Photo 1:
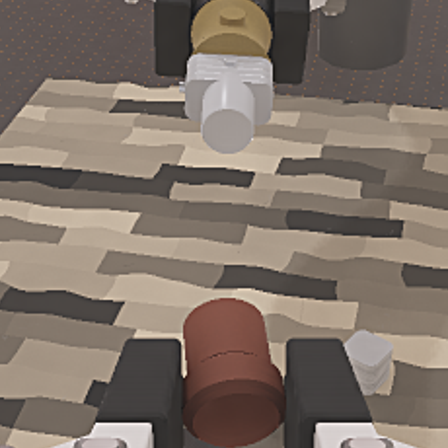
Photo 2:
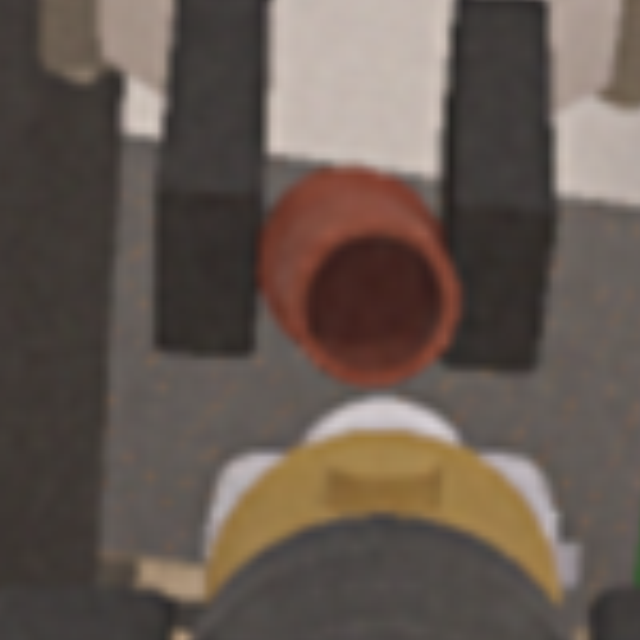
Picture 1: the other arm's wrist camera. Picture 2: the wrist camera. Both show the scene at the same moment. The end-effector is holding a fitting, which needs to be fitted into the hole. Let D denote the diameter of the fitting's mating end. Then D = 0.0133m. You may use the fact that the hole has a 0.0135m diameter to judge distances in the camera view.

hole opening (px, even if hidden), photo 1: (223, 326)
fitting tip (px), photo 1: (227, 132)
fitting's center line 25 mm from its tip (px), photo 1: (229, 78)
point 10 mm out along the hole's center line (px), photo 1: (219, 291)
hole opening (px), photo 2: (374, 304)
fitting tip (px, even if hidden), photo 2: (382, 487)
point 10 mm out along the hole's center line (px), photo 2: (387, 327)
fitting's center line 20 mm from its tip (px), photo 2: (382, 568)
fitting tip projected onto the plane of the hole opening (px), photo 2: (298, 297)
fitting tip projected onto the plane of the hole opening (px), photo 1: (260, 322)
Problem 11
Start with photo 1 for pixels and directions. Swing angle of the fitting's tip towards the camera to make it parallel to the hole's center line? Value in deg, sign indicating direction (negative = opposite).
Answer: -1
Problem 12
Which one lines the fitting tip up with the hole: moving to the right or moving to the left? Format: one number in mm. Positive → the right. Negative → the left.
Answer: -7.3
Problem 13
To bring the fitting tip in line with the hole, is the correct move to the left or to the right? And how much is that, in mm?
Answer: 7.3 mm left
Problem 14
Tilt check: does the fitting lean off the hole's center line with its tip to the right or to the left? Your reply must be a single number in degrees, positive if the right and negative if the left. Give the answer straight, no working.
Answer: -7
